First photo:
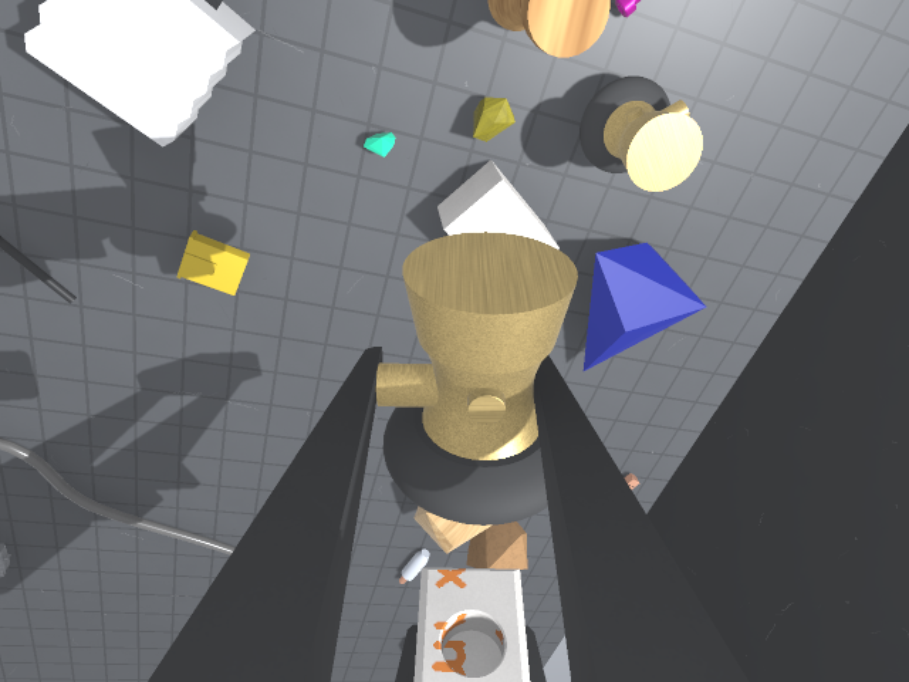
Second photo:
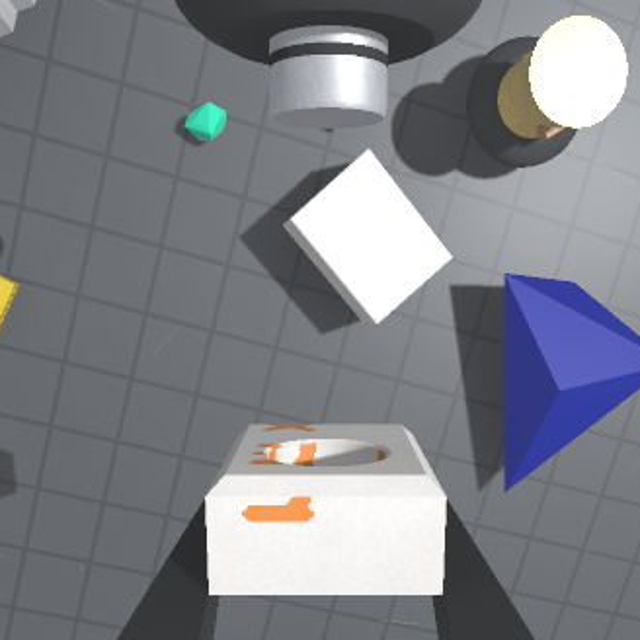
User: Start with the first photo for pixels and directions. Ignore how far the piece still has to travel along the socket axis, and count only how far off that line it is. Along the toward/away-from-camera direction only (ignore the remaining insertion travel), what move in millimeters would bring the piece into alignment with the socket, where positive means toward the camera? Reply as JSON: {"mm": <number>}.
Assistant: {"mm": 12.5}
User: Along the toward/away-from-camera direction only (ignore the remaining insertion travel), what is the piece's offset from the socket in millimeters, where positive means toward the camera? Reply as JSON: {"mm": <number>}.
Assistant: {"mm": -12.5}
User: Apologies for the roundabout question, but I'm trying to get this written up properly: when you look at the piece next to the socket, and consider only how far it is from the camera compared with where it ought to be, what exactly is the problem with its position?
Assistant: It's too far from the camera
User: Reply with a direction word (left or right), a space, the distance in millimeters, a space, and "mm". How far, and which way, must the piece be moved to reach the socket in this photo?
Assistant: right 0.7 mm
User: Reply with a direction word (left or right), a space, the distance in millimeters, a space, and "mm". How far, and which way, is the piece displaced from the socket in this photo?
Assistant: left 0.7 mm
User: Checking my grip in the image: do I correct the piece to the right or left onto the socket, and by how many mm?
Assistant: Right, 0.7 mm
